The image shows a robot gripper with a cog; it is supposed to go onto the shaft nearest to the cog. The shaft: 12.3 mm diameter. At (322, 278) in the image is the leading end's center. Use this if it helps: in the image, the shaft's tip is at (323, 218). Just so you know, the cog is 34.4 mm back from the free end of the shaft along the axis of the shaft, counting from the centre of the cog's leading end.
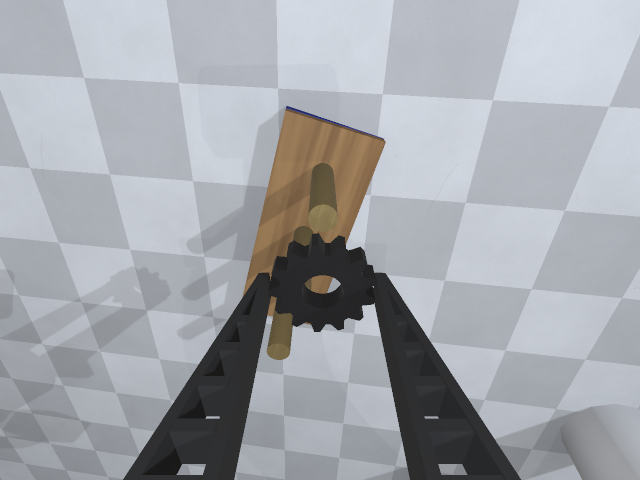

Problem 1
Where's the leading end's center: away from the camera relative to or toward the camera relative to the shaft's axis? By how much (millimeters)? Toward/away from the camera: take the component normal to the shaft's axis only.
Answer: 5 mm away

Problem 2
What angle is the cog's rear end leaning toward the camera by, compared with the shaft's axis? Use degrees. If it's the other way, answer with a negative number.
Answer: 0

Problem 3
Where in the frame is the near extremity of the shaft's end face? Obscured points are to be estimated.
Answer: (323, 204)

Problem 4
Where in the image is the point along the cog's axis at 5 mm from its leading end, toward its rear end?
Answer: (322, 287)

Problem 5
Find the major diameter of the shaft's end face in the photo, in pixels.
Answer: 30

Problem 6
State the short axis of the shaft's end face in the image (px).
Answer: 27

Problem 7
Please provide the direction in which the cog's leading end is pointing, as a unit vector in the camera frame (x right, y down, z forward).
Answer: [0.00, -0.49, 0.87]

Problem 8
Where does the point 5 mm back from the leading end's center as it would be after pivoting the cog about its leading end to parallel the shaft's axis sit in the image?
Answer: (322, 287)

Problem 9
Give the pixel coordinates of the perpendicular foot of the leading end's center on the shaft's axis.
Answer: (323, 265)

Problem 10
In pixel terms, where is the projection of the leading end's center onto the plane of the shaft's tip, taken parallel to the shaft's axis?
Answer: (322, 228)
